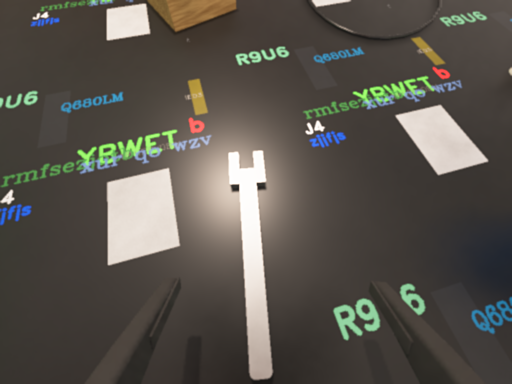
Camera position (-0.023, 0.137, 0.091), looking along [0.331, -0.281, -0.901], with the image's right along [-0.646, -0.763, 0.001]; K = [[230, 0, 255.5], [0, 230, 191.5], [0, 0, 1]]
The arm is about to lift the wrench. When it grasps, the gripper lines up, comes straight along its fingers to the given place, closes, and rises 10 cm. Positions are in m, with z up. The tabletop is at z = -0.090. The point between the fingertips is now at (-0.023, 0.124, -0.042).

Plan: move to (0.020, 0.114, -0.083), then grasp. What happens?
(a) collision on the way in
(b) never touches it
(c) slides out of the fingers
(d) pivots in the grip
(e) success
e
